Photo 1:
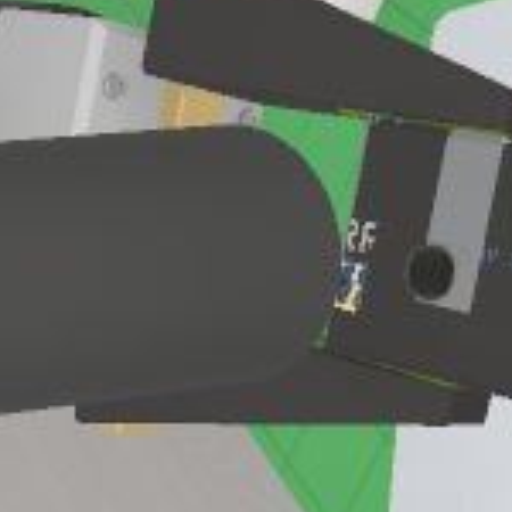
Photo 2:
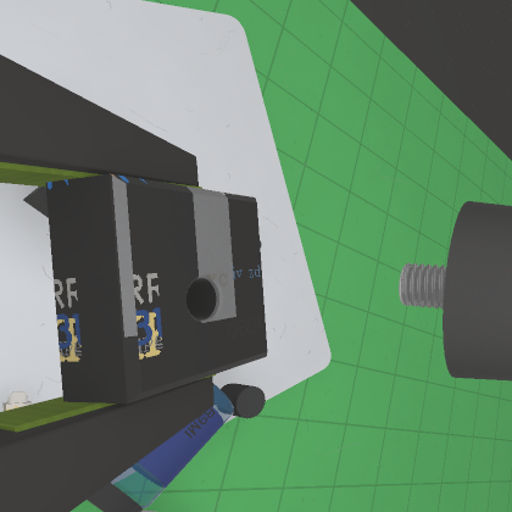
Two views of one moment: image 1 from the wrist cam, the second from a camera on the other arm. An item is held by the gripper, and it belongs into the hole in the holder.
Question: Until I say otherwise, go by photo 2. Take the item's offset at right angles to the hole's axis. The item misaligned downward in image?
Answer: No

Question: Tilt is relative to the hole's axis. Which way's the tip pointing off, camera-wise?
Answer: Toward the camera.

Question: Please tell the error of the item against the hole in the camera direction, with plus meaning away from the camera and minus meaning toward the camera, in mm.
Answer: +2 mm

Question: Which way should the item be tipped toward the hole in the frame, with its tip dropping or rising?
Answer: dropping

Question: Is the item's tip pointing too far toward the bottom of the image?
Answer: No

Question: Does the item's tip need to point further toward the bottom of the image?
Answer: Yes
